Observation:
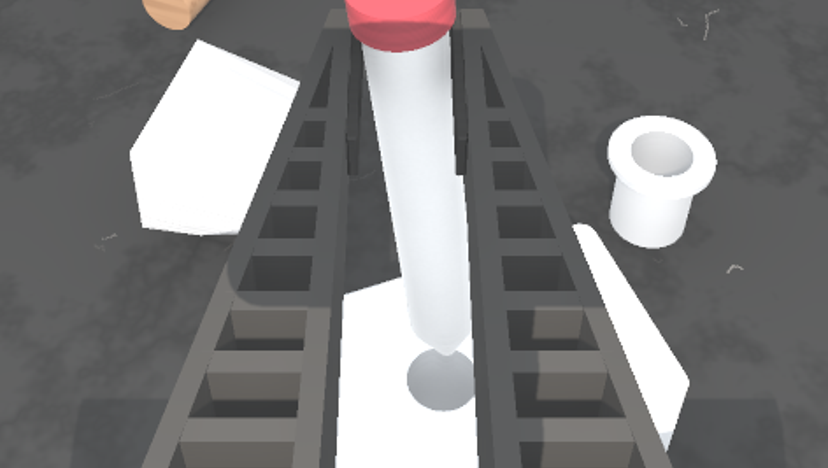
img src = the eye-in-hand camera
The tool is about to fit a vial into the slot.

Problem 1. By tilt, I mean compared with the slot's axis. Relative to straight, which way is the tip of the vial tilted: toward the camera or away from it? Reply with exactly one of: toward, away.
away
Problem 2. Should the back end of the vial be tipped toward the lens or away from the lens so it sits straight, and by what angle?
Away from the lens, 2°
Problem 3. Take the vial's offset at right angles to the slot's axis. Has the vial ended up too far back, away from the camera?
Yes
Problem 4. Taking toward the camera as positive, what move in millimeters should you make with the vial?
2.8 mm
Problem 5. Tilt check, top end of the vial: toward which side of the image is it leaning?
Left
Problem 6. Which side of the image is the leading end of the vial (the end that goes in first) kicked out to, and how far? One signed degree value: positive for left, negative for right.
-5°
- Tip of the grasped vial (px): (447, 348)
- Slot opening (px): (442, 378)
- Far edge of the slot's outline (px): (443, 347)
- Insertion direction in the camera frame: [0.00, 0.74, 0.67]
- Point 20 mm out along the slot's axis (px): (444, 320)
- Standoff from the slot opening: 6.3 mm
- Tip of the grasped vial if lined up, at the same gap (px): (443, 361)
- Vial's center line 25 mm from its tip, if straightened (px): (450, 270)
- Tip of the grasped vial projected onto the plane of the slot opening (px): (446, 366)
